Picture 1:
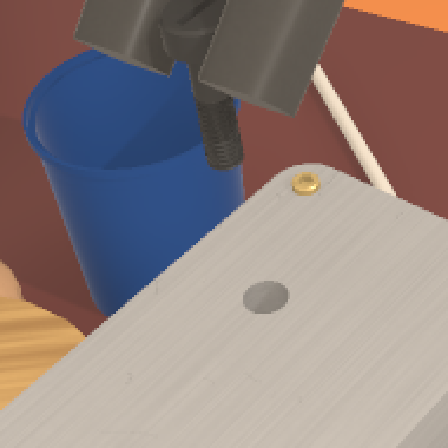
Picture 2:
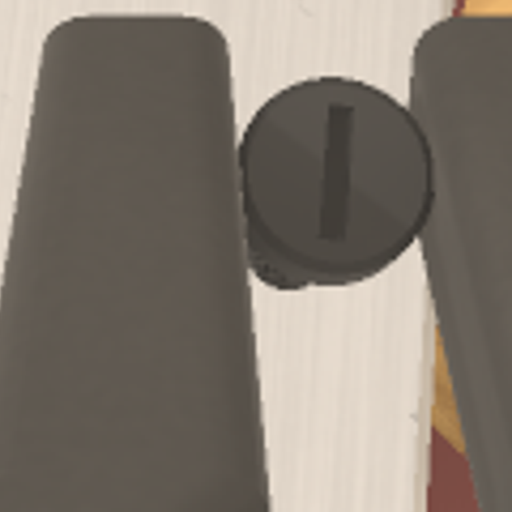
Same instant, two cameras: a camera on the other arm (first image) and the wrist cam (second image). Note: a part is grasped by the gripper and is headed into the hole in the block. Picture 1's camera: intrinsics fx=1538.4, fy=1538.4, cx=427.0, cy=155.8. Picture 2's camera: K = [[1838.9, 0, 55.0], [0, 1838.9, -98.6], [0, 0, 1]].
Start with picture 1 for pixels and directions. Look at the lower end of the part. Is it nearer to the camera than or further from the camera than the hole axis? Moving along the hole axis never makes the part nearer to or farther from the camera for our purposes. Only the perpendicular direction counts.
further

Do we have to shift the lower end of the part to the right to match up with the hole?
yes

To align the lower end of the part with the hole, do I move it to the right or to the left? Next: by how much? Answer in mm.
right, 2.1 mm
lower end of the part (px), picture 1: [225, 159]
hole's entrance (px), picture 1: [265, 297]
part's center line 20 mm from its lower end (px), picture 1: [201, 34]
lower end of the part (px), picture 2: [286, 250]
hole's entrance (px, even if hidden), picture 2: [204, 283]
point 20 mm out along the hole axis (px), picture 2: [218, 237]
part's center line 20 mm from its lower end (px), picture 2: [327, 186]
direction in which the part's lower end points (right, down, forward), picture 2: [0.02, 0.34, 0.94]
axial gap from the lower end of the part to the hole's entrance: 22.7 mm
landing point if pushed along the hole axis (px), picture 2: [259, 300]
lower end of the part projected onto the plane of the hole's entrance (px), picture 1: [247, 282]
